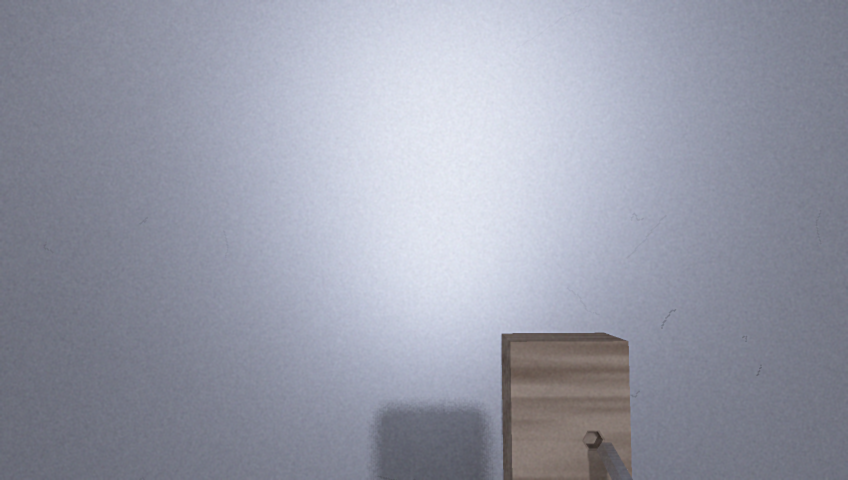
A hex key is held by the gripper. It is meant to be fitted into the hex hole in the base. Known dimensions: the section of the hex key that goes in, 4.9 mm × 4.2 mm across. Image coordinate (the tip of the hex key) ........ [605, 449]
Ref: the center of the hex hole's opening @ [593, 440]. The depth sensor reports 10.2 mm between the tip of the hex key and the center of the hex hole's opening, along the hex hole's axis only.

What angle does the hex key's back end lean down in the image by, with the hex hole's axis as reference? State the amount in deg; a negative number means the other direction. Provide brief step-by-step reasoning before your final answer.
Tip at [605, 449]
10 mm back along its center line: [617, 470]
If it were straight, that would be at [616, 460]
The difference has a component of 10.0 px down in the image
At about 4.24 px/mm, that's 10.0 / 4.24 = 2.4 mm
Its back end leans asin(2.4 / 10) = 14° that way, so its tip points up in the image
=> 14
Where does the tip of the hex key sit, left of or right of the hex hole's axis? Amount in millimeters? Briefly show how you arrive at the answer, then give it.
Tip at [605, 449], hex hole at [593, 440]
Gap along the axis ≈ 10.2 mm
Pushed straight in, it lands at [596, 439]
Its miss has a component of 2.5 px right
Scale that way ≈ 3.72 px/mm
Offset = 2.5 / 3.72 = 0.7 mm
=> Right, 0.7 mm
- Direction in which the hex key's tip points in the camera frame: [0.00, -0.18, 0.98]
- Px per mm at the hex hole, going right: 3.7
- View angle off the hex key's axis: 31°
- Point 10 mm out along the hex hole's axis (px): [602, 450]
